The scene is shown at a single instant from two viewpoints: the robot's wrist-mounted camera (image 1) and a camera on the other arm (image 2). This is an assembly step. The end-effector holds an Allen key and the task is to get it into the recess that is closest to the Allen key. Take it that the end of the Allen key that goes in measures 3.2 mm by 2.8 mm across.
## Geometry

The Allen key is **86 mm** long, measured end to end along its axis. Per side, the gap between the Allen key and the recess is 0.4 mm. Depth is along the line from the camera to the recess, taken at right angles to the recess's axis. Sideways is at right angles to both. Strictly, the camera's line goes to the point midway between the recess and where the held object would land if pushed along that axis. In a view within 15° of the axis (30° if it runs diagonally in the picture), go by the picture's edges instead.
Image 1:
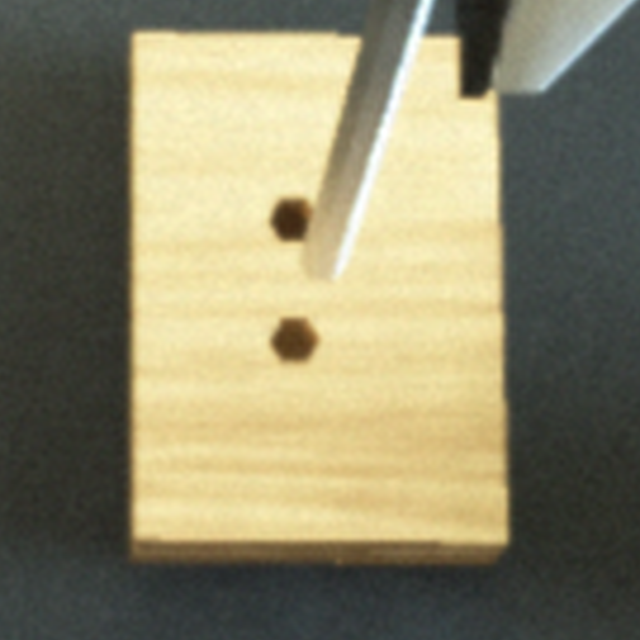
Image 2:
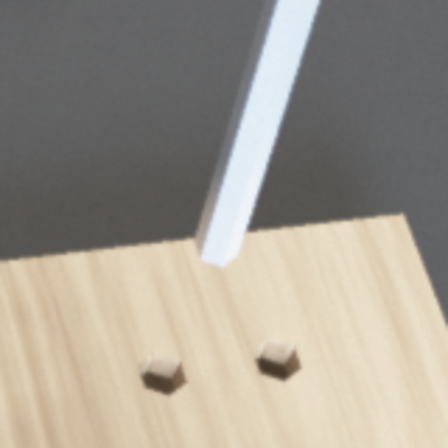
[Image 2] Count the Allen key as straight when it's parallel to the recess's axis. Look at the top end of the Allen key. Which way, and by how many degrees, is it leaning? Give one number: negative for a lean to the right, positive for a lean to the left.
+4°
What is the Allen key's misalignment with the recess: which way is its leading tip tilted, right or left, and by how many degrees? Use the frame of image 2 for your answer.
Right, 4 degrees
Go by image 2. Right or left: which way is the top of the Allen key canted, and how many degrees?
Left, 4 degrees
